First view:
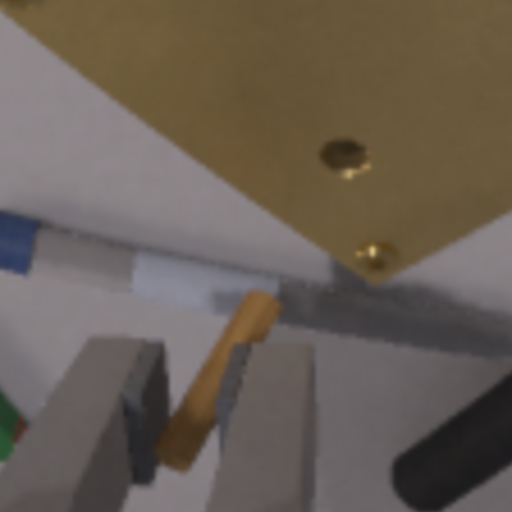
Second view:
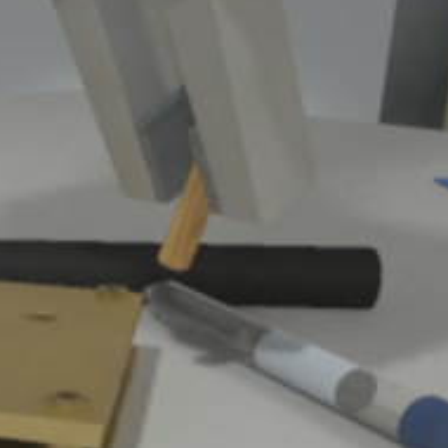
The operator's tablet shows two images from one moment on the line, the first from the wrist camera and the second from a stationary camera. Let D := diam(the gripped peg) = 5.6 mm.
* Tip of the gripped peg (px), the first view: (263, 302)
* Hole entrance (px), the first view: (344, 157)
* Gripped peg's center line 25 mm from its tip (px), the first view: (185, 435)
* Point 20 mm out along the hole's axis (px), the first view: (338, 270)
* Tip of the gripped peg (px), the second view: (173, 261)
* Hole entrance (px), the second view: (39, 316)
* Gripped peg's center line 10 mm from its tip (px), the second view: (192, 213)
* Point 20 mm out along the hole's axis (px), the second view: (47, 209)
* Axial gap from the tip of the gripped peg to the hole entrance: 10.7 mm
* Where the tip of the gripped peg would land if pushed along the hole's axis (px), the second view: (167, 318)
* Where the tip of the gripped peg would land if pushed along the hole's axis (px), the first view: (268, 246)
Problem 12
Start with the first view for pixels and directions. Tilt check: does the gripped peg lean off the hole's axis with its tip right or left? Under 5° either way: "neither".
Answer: Right
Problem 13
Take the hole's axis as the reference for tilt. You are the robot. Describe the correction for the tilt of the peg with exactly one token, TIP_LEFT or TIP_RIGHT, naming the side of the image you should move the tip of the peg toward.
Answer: TIP_LEFT
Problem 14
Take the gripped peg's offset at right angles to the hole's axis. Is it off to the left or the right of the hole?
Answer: left
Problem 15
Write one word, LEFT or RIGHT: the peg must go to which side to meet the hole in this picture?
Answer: RIGHT
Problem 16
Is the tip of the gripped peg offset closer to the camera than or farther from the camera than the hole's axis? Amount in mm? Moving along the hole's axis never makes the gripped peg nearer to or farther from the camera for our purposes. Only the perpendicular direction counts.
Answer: Farther, 21.0 mm
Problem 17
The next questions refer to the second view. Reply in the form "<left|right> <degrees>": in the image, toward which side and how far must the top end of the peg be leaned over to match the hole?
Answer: left 12
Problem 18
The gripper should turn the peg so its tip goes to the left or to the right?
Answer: So the tip goes to the right.
